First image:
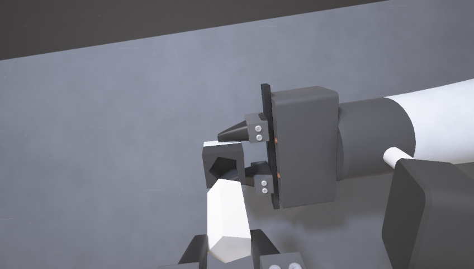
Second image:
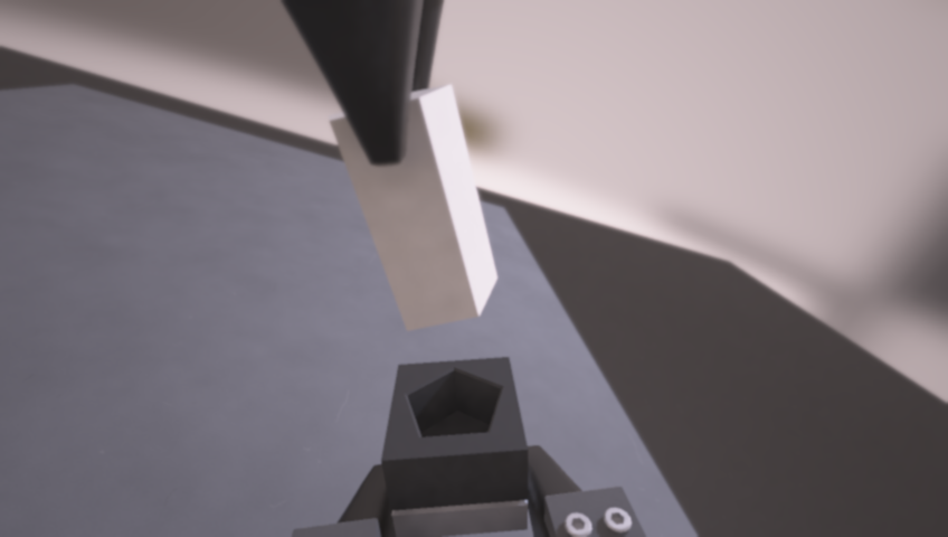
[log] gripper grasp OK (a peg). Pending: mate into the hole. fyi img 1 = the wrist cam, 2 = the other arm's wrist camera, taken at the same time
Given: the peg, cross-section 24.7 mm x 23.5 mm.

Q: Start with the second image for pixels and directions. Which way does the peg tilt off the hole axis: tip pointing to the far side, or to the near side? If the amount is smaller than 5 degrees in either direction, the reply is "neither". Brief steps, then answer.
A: If it were straight, the peg would be seen about 62° from end-on
It's seen about 61° from end-on
Its tail end leans 62 - 61 = 1° to the near side, so its tip points to the far side
Answer: neither

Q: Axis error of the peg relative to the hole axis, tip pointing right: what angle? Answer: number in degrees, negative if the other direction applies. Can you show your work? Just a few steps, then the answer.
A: Tip at (445, 297)
30 mm back along its center line: (405, 169)
If it were straight, that would be at (433, 164)
The difference has a component of 27.9 px left
At about 5.11 px/mm, that's 27.9 / 5.11 = 5.5 mm
Its tail end leans asin(5.5 / 30) = 11° that way, so its tip points right
Answer: 11

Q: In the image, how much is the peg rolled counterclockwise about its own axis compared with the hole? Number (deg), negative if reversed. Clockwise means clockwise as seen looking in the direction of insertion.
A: -2
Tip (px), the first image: (225, 191)
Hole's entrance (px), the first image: (224, 170)
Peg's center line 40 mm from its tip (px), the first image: (231, 244)
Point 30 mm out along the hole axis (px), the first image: (225, 191)
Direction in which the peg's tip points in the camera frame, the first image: [-0.12, -0.50, 0.86]
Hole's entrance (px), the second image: (454, 401)
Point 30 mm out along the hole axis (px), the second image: (445, 299)
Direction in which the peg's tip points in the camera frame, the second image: [0.23, 0.87, 0.45]
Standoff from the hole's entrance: 30.5 mm
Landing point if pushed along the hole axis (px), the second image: (454, 401)
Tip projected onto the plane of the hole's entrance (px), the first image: (224, 170)
